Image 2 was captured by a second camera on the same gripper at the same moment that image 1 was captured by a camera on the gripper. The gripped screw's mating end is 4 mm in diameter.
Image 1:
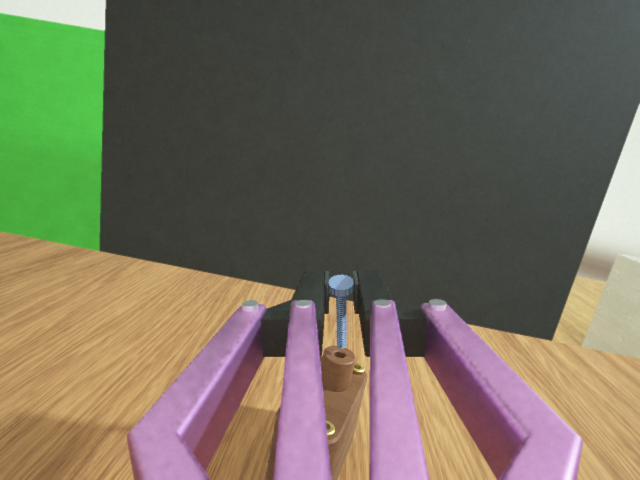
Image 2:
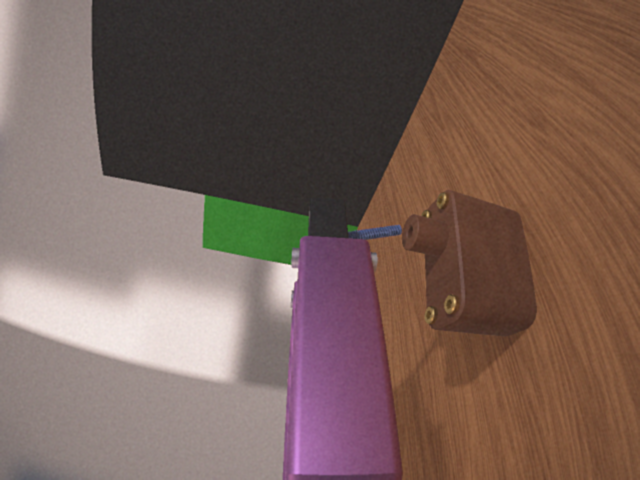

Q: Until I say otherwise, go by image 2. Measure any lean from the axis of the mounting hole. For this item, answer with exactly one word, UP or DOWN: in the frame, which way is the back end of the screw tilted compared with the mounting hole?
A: DOWN
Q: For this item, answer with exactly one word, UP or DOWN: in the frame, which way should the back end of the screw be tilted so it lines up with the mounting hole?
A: UP
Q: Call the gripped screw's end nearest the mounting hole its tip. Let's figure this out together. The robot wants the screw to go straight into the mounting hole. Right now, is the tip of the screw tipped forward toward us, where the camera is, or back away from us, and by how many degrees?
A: Back away from us, 6.0 degrees.
